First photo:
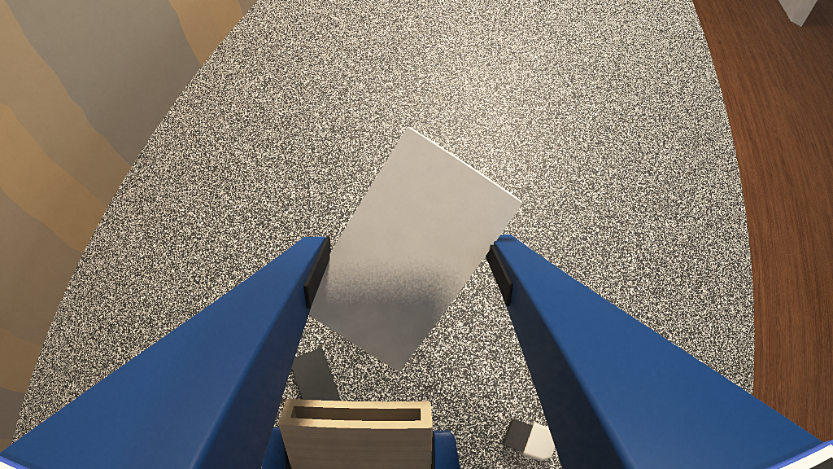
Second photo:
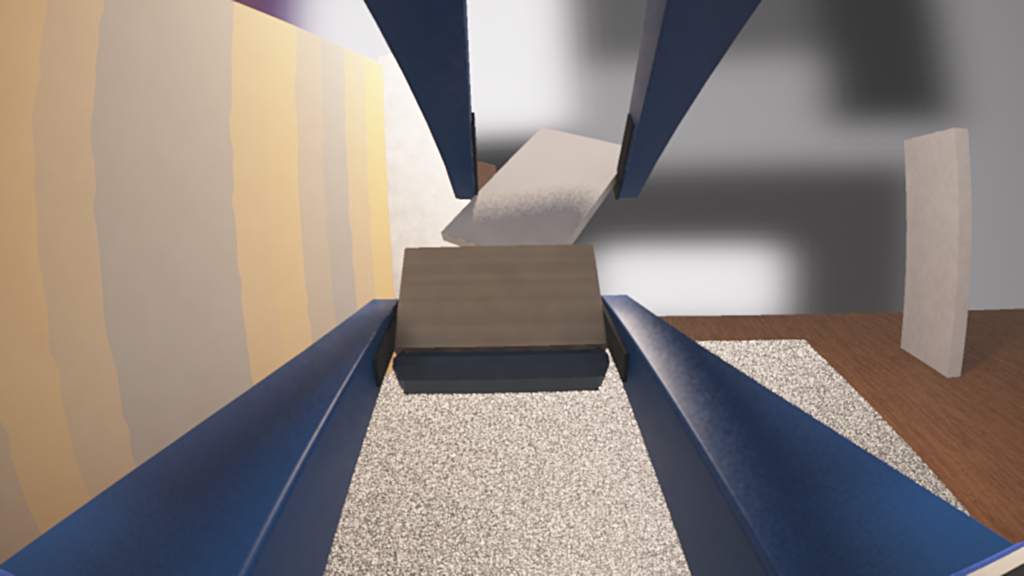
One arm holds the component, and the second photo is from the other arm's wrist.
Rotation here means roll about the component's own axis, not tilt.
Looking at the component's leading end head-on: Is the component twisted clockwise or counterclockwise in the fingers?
counterclockwise

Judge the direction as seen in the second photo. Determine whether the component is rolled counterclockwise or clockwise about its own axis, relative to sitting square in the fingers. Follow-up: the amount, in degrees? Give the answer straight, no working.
9° counterclockwise

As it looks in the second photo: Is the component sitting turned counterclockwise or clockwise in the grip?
counterclockwise

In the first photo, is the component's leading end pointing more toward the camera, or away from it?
away

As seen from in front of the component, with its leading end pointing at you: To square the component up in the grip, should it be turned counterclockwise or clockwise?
clockwise

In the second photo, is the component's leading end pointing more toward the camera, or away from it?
toward
